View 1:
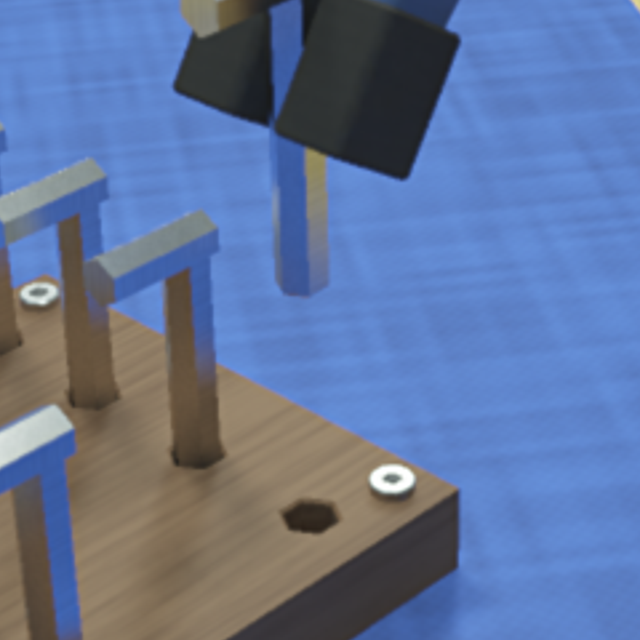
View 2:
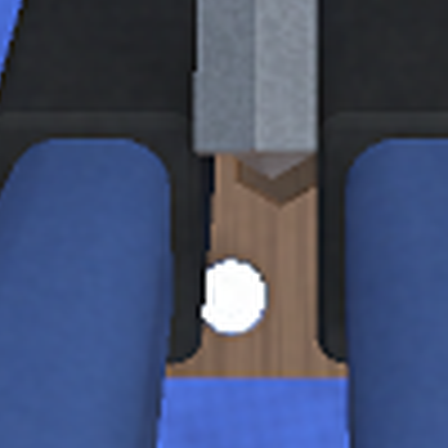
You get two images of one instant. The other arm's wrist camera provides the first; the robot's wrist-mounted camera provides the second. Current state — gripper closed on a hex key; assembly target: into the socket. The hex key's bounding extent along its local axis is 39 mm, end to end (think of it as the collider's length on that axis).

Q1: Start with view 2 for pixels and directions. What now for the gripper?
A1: It's lined up and straight, so slide it straight in.
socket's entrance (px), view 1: (310, 515)
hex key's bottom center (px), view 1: (302, 285)
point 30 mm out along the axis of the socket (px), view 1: (303, 286)
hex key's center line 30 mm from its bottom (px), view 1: (293, 23)
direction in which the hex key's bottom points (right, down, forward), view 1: [0.03, 0.85, 0.53]
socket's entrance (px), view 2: (280, 152)
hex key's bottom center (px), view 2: (271, 127)
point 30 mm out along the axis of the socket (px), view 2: (273, 130)
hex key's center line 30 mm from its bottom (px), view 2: (260, 90)
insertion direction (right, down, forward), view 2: [0.00, 0.27, 0.96]
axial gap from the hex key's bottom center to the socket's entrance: 30.1 mm
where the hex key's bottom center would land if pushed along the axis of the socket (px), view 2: (279, 150)
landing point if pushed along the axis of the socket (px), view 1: (309, 516)
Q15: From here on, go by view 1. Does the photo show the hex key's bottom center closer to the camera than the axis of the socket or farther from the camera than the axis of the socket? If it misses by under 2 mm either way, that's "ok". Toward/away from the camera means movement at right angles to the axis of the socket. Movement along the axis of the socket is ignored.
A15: ok
